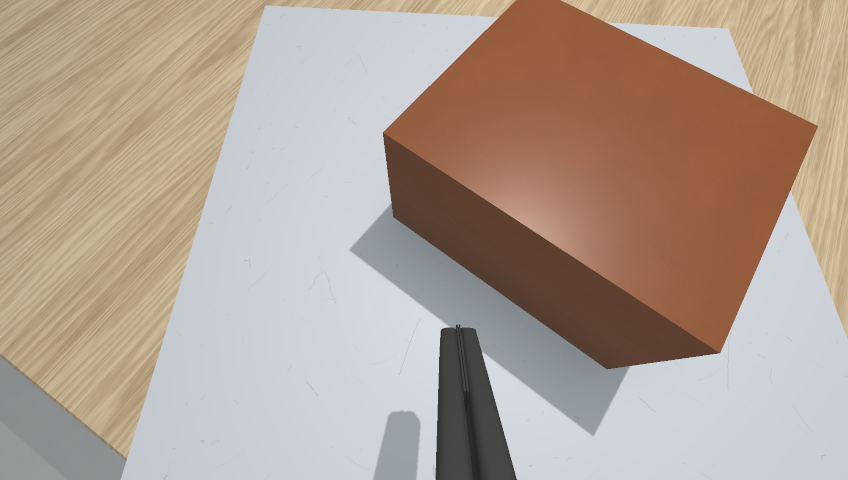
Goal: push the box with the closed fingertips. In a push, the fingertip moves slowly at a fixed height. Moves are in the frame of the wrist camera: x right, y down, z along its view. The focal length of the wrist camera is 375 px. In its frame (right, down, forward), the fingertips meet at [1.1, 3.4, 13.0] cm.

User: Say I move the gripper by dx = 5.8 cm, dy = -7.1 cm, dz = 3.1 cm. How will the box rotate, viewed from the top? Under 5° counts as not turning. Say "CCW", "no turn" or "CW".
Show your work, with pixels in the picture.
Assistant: The push goes from [456, 339] to [584, 155].
In the picture, it goes mostly up.
The center of mass is at [569, 179]. Projected to the push's height, it's at [595, 141].
The push's line passes through the center of mass.
Pushing up, through the center of mass, slides it with almost no turn.
Answer: no turn
